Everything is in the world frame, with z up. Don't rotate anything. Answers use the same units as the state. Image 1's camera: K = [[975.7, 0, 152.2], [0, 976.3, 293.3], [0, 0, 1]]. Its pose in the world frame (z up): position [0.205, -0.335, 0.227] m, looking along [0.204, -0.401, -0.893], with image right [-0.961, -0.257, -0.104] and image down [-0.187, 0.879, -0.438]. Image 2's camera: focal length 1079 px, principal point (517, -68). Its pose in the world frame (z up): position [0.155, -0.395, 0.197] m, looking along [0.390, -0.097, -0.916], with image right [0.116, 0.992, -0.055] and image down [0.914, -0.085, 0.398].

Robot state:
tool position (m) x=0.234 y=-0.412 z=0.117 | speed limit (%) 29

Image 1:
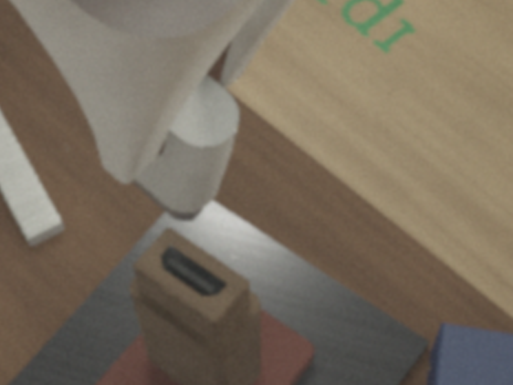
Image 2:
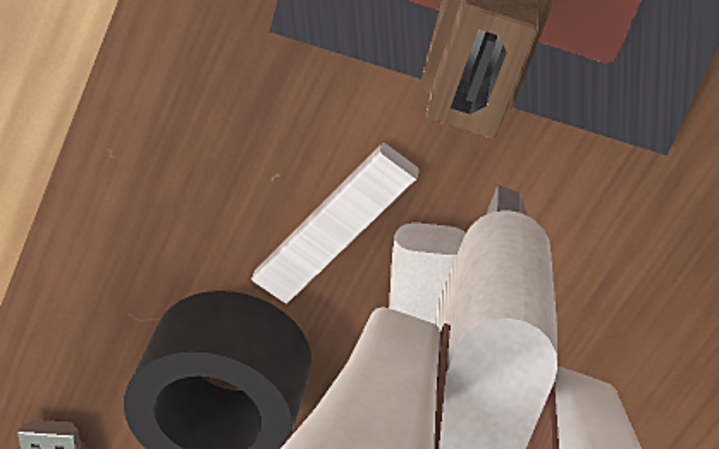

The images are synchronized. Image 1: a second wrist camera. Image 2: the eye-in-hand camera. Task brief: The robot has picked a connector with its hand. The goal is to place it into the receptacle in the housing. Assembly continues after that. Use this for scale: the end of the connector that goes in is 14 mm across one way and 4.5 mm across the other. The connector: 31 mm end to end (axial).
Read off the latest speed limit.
29%

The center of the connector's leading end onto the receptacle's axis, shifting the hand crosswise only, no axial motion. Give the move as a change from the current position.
x=-0.001 y=-0.005 z=0.000

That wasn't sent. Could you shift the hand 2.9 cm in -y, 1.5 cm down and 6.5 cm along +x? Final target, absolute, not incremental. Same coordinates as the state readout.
x=0.299 y=-0.441 z=0.102
